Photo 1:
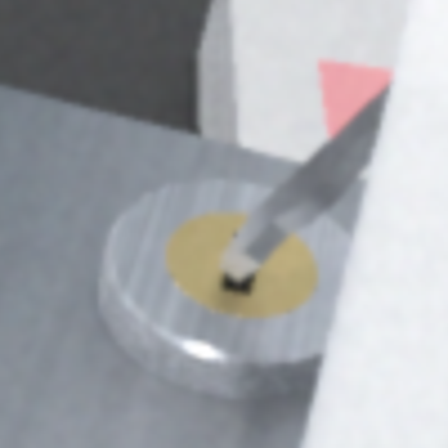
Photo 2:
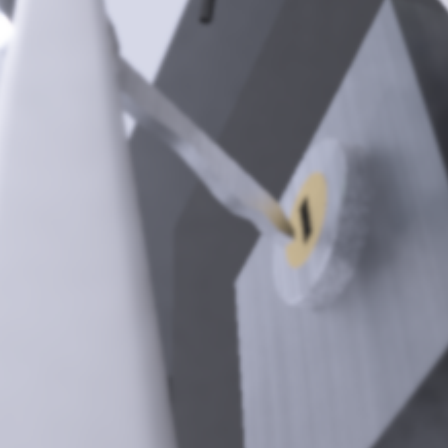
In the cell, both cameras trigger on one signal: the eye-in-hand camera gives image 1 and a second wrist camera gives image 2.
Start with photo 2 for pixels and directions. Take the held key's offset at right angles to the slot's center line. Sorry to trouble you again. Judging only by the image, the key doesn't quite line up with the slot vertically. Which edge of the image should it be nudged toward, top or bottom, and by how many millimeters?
Top, 2.9 mm
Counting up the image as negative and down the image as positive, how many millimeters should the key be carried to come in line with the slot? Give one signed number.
-2.9 mm
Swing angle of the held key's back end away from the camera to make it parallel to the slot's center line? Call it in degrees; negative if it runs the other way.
13
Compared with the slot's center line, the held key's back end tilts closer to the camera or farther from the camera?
Closer
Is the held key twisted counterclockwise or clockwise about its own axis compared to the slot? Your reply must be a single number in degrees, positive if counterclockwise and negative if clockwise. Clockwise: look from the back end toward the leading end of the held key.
0
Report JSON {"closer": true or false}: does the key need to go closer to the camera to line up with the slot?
{"closer": false}
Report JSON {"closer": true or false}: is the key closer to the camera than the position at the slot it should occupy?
{"closer": true}
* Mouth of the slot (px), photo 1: [242, 263]
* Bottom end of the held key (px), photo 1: [230, 266]
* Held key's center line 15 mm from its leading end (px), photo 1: [355, 148]
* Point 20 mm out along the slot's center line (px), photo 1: [299, 70]
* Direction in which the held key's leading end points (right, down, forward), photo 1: [-0.71, 0.66, 0.25]
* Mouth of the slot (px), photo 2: [305, 219]
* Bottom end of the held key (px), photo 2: [288, 238]
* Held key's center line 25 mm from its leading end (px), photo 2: [152, 112]
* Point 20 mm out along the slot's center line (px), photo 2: [159, 181]
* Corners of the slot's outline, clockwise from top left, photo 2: [307, 193], [313, 232], [304, 246], [299, 208]
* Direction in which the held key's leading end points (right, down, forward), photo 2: [0.71, 0.66, 0.24]
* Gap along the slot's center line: 2.3 mm
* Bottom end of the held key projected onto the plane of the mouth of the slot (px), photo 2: [305, 243]
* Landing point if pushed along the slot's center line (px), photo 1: [224, 288]
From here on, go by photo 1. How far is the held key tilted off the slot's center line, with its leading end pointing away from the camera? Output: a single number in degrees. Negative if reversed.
-7
